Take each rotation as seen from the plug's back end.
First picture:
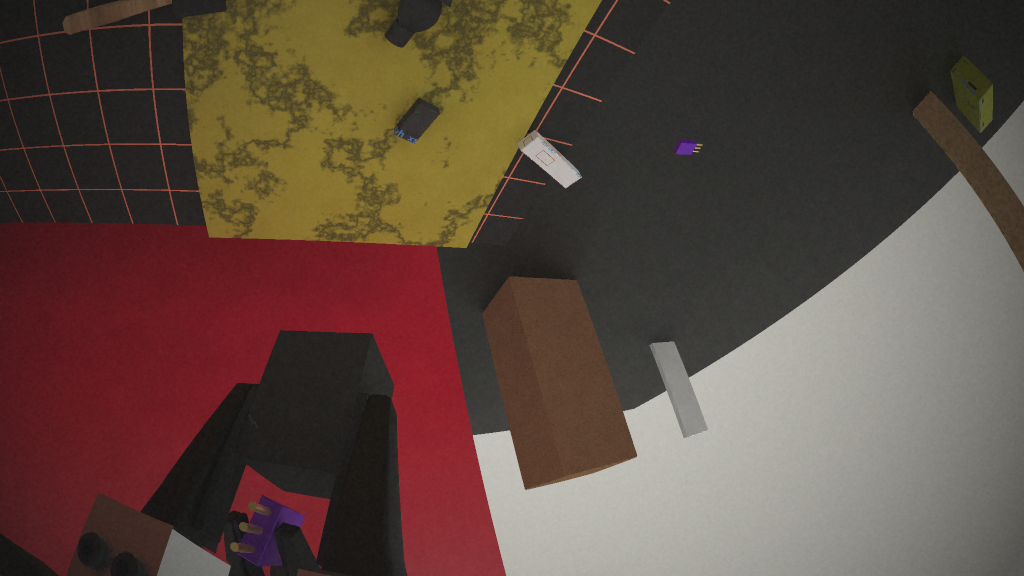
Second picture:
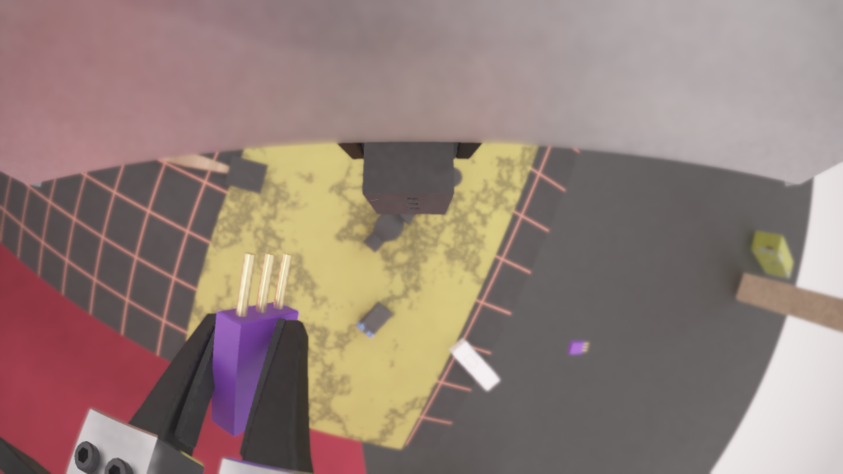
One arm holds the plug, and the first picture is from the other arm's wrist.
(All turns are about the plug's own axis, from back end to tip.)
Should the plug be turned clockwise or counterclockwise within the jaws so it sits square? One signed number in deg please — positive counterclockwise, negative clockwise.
-15.9
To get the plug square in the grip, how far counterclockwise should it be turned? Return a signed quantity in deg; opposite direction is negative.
-15.9
